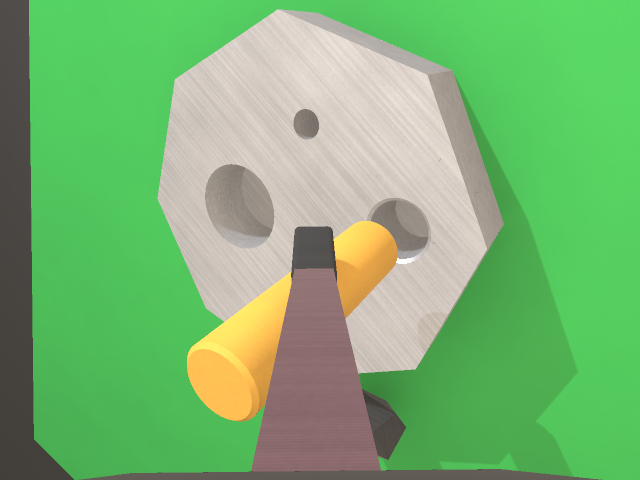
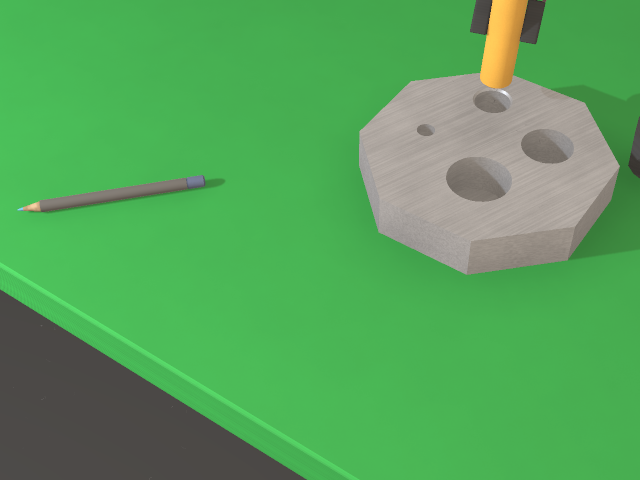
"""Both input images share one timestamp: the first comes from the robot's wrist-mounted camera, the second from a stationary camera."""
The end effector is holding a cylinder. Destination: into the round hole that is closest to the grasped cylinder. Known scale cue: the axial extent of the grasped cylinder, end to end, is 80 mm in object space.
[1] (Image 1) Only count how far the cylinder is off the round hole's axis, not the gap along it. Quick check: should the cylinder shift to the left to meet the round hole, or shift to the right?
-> It should shift to the right.

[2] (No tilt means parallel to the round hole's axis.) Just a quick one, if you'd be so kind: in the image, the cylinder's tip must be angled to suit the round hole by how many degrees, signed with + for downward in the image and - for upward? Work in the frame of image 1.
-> +2°

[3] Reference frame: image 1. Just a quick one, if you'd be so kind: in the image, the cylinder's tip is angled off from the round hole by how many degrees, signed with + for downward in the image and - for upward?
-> -2°
